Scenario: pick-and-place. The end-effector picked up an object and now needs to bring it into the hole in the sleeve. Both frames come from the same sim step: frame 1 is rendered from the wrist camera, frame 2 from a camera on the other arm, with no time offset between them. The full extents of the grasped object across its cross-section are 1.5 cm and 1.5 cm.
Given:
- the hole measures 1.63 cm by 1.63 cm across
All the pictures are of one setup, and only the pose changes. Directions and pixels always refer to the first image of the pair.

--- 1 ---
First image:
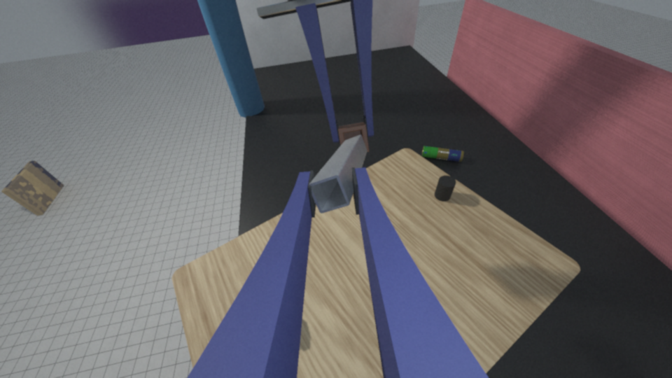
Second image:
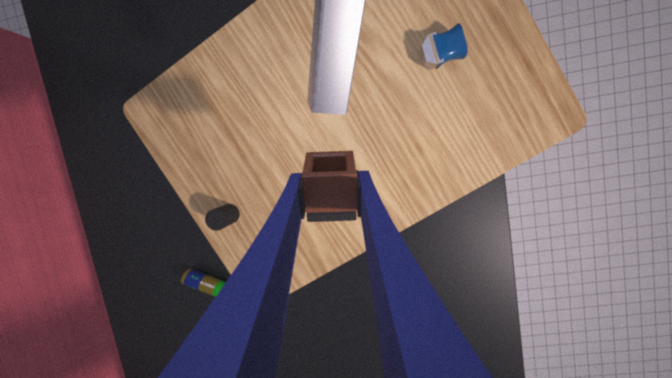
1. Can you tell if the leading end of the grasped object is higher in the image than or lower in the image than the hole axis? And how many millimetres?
0.0 mm

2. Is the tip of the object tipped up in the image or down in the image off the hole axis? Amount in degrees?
1° up

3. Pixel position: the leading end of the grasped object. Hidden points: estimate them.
[355, 146]

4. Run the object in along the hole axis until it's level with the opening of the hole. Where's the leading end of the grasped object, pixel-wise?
[353, 140]

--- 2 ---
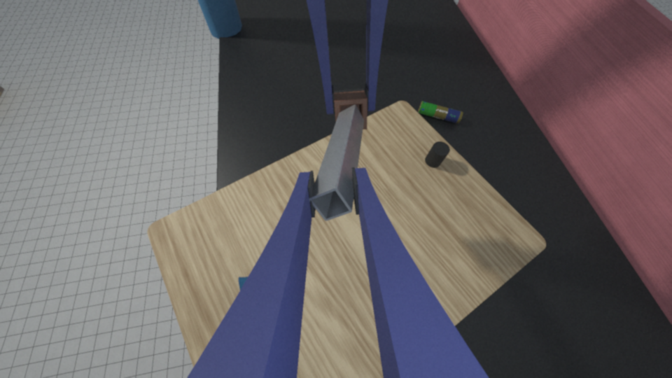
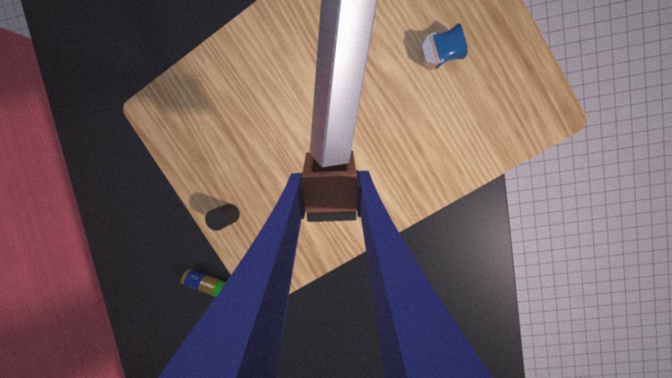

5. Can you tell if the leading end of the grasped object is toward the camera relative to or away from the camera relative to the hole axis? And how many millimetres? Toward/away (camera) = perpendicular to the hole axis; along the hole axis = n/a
0.1 mm away

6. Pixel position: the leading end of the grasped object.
[351, 117]

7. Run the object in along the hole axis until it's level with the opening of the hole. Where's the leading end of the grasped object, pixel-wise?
[351, 115]
